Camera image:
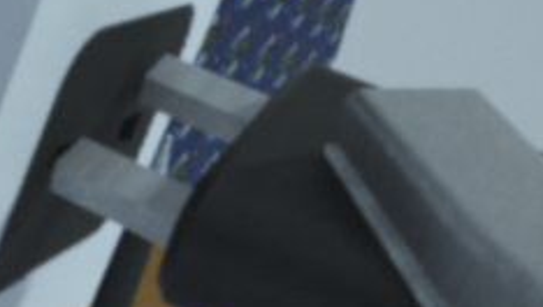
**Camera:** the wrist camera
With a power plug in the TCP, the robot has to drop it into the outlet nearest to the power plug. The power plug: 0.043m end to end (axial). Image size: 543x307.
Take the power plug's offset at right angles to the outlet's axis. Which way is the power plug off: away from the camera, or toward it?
toward
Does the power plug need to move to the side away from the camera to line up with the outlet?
Yes
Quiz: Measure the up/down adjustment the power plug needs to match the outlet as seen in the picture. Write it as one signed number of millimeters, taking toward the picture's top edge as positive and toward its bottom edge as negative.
-3.6 mm
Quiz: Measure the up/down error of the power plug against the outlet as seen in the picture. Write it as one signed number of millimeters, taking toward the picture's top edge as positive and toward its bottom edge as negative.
+3.6 mm
